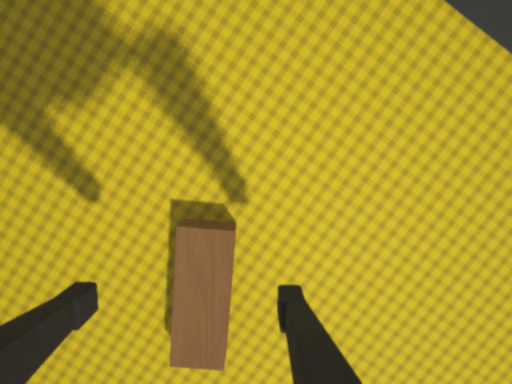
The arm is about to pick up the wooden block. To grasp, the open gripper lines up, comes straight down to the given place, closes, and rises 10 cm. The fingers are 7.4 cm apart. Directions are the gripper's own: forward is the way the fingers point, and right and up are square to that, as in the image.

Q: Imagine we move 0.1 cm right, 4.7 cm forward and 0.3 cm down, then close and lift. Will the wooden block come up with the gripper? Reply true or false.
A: true

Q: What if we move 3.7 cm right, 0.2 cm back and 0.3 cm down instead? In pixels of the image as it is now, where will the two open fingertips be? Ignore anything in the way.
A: [186, 306] and [366, 308]

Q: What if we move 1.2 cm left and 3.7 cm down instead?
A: [74, 377] and [246, 379]
